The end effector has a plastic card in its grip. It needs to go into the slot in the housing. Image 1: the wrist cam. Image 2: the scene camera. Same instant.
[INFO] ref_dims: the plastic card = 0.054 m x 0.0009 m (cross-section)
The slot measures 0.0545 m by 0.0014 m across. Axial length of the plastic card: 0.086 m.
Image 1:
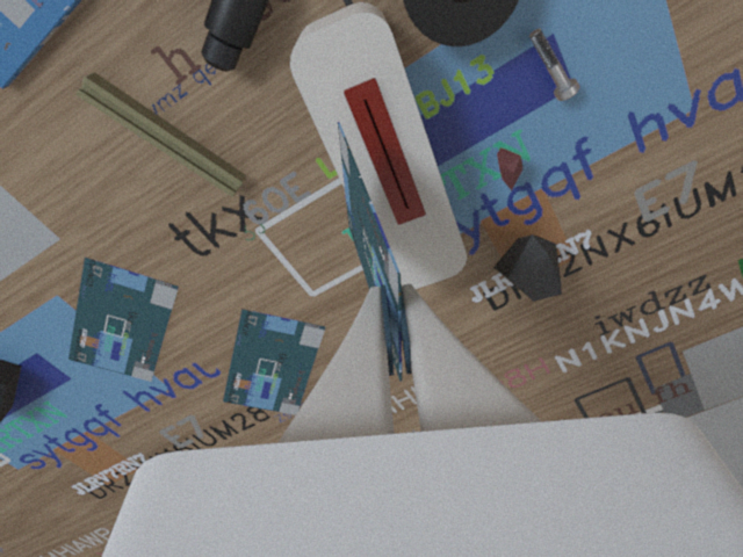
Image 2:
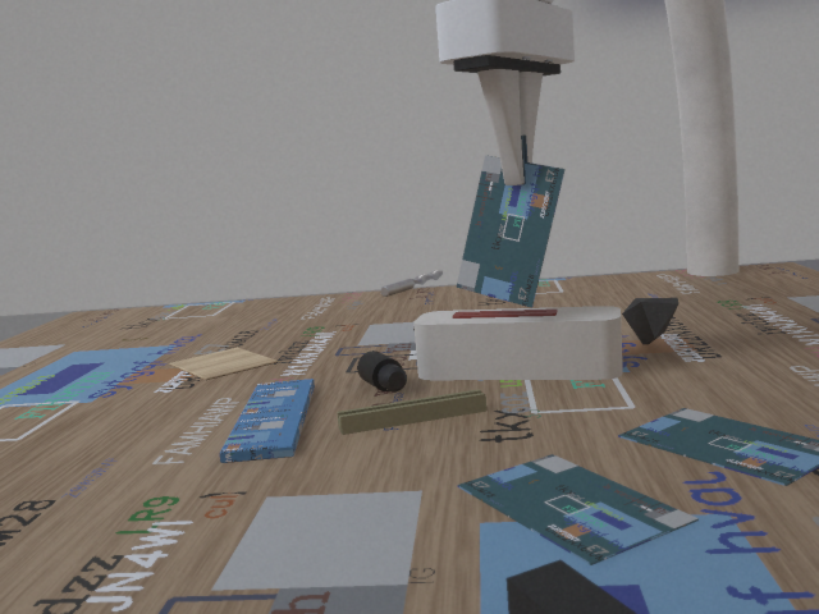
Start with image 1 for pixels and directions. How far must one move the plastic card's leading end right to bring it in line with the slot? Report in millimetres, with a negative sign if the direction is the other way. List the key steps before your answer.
Tip at (344, 179), slot at (387, 157)
Gap along the axis ≈ 14.2 mm
Pushed straight in, it lands at (344, 166)
Its miss has a component of 43.4 px left
Scale that way ≈ 2.23 px/mm
Offset = 43.4 / 2.23 = 19.5 mm
So: 19.5
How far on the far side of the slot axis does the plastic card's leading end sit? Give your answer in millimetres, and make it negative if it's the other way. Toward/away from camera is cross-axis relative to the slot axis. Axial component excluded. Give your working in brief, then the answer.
Image 1: tip at (344, 179), slot at (387, 157)
Image 2: tip at (493, 297), slot at (504, 312)
Let g be the gap along the axis, d the offset away from image 1's camera, and s the offset to the right in image 1
s ≈ -19.4 mm
In image 1 it looks 5.3 mm out along the axis: 0.36 g + 0.93 d + 0.11 s = 5.3
In image 2 it looks 10.1 mm out along the axis: 0.98 g - 0.09 d + 0.18 s = 10.1
Solving: g = 14.1 mm, d = 2.5 mm
So: 2.5
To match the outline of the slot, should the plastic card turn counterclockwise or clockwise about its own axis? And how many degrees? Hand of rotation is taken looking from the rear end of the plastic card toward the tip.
counterclockwise, 17 degrees
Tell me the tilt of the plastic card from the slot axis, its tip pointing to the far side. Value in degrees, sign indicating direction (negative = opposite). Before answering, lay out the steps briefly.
Tip at (344, 179)
50 mm back along its center line: (372, 257)
If it were straight, that would be at (343, 236)
The difference has a component of 26.7 px to the far side
At about 2.46 px/mm, that's 26.7 / 2.46 = 10.9 mm
Its rear end leans asin(10.9 / 50) = 13° that way, so its tip points to the near side
So: -13
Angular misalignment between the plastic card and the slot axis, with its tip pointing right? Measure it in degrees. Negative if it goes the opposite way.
-11
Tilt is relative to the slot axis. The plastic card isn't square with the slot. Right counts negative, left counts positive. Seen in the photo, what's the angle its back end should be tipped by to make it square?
11°
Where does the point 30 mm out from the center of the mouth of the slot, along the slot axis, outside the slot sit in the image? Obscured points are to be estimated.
(392, 184)
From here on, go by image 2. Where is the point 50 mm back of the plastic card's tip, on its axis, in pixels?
(510, 219)
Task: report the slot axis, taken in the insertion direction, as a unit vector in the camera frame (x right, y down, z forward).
[0.09, 0.98, 0.20]
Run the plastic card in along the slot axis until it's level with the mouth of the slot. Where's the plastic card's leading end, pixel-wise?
(494, 319)
